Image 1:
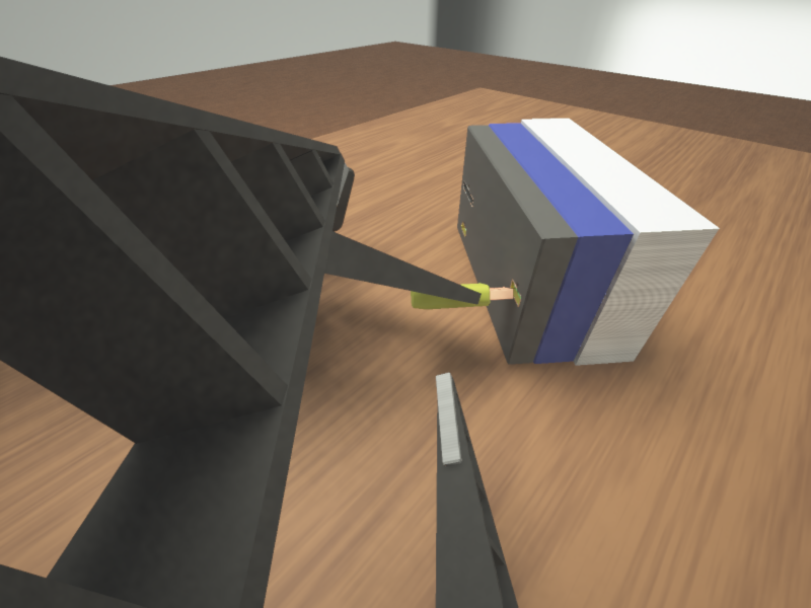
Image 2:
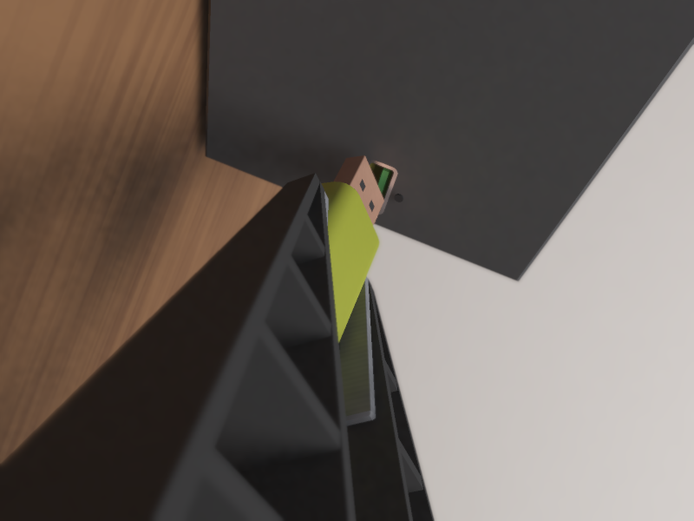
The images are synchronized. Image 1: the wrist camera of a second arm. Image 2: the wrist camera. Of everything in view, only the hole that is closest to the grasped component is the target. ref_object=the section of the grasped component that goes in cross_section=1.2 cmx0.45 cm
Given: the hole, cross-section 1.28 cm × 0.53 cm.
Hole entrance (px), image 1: (515, 292)
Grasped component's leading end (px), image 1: (509, 292)
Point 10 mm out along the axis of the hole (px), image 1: (495, 294)
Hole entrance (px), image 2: (375, 188)
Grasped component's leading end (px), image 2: (365, 179)
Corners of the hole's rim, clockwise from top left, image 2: (371, 161), (394, 171), (379, 212), (357, 203)
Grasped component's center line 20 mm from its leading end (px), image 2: (333, 245)
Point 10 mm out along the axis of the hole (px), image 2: (361, 218)
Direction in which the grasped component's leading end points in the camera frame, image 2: [0.33, -0.70, 0.64]
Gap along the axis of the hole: 0.0018 m
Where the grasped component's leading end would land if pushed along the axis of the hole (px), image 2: (368, 174)
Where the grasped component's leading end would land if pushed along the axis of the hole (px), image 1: (512, 292)

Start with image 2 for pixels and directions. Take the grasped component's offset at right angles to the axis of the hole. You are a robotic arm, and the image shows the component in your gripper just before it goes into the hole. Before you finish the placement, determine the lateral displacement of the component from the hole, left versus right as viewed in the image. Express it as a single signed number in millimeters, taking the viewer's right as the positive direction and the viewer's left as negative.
-2.6 mm

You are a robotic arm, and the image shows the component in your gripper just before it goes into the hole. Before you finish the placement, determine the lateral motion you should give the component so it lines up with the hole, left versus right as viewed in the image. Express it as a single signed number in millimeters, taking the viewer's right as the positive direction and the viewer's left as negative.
+2.6 mm

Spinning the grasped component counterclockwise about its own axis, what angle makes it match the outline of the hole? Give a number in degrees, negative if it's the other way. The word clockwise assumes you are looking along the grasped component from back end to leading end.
-35

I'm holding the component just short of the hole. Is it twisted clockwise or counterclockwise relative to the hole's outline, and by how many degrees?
Counterclockwise, 35 degrees.

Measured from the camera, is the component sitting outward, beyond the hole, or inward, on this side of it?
Inward
